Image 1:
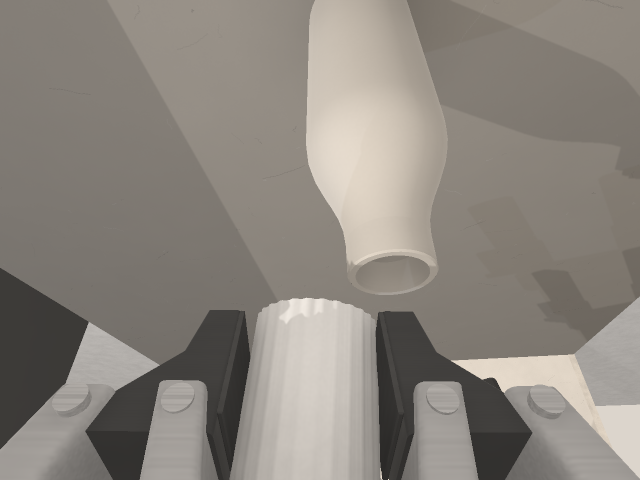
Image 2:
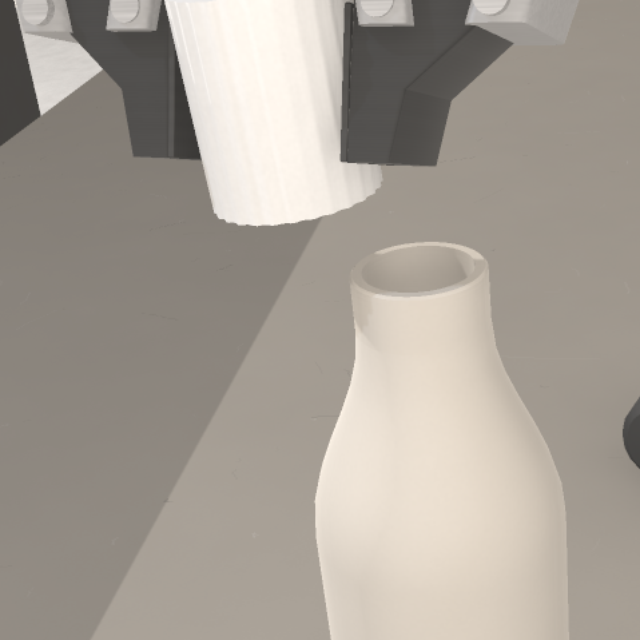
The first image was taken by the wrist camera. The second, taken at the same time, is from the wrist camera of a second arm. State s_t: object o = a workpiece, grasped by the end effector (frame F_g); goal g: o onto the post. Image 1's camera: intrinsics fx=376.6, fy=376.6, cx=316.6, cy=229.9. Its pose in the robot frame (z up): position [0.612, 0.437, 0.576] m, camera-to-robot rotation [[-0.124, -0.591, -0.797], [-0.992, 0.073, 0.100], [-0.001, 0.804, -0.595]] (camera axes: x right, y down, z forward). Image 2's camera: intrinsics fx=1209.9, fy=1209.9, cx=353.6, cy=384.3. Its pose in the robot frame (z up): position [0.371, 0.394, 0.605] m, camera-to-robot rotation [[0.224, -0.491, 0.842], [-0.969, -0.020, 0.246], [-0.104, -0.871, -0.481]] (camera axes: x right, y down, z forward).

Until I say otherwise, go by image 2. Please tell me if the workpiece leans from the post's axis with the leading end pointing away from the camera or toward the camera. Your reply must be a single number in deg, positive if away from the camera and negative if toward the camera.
-1

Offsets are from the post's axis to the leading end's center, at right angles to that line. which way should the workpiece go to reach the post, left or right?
right

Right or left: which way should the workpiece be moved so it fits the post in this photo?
right

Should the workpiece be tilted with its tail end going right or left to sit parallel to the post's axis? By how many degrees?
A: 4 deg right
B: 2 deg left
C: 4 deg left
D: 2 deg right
A

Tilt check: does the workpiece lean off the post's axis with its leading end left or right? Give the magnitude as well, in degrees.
right, 4 deg

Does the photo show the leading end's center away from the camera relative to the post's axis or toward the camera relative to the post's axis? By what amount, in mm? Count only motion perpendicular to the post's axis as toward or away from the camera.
away, 6 mm

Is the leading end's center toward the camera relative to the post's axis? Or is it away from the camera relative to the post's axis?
away
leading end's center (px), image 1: (316, 324)
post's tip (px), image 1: (392, 275)
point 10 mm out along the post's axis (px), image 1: (397, 315)
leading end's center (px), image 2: (297, 193)
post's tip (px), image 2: (418, 268)
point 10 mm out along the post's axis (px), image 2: (412, 205)
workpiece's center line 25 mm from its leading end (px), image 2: (264, 23)
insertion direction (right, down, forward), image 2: [0.10, 0.87, 0.48]
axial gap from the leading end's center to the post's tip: 12 mm
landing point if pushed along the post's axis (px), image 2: (307, 265)
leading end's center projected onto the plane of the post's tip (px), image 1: (316, 277)

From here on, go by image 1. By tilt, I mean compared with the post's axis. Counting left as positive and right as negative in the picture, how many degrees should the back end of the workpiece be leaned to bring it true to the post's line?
-4°

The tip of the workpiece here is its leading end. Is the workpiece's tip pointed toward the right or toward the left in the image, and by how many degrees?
Toward the right, 4°
